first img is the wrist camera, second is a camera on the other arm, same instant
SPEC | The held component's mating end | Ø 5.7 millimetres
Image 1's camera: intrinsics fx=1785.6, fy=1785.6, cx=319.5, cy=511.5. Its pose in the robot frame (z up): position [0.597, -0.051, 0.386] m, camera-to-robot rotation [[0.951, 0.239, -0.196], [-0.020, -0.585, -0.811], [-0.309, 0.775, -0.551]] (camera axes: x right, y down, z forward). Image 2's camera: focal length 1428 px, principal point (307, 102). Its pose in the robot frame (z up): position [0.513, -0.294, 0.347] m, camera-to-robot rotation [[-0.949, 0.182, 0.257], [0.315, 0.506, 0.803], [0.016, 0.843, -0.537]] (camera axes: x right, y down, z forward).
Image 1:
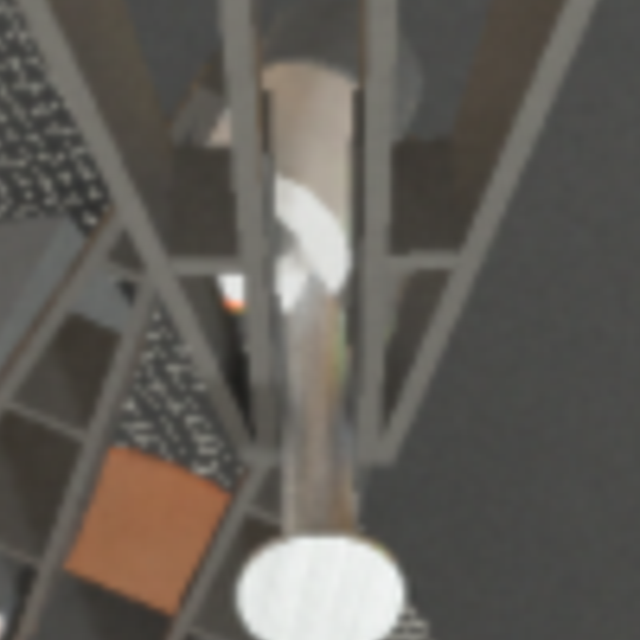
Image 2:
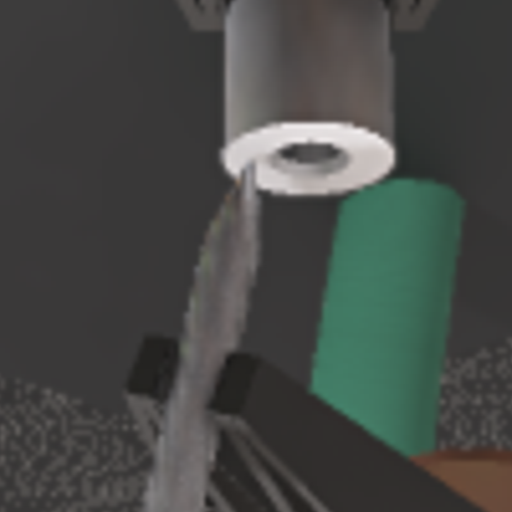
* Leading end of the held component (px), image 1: (314, 273)
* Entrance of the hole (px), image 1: (260, 242)
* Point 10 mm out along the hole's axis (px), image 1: (227, 311)
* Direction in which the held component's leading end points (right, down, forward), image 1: [-0.01, -0.64, 0.77]
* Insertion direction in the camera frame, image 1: [0.28, -0.73, 0.62]
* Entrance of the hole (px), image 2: (309, 160)
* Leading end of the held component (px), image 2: (251, 161)
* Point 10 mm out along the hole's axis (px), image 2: (310, 251)
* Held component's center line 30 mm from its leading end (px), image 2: (184, 458)
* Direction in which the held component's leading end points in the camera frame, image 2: [0.21, -0.95, 0.21]
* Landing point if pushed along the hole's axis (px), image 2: (251, 158)
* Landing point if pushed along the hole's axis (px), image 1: (315, 271)

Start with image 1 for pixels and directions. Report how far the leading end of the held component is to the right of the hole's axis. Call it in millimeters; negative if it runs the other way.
5.9

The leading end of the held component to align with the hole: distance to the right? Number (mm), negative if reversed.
-5.9

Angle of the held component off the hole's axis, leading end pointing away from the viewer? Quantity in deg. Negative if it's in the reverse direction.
15

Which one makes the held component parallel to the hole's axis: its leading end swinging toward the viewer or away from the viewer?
Toward

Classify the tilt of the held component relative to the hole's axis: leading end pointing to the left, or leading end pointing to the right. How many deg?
Left, 13°
